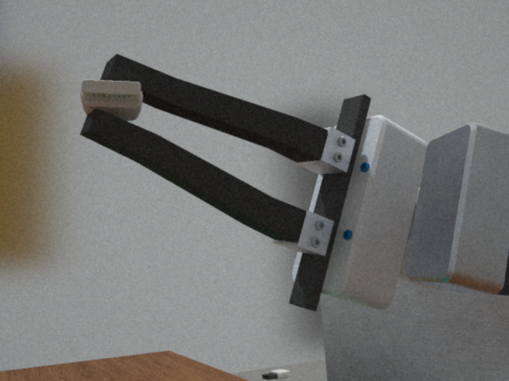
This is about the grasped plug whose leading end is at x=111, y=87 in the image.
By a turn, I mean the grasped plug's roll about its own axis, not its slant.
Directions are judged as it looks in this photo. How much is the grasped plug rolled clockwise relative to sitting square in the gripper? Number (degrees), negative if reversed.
-19
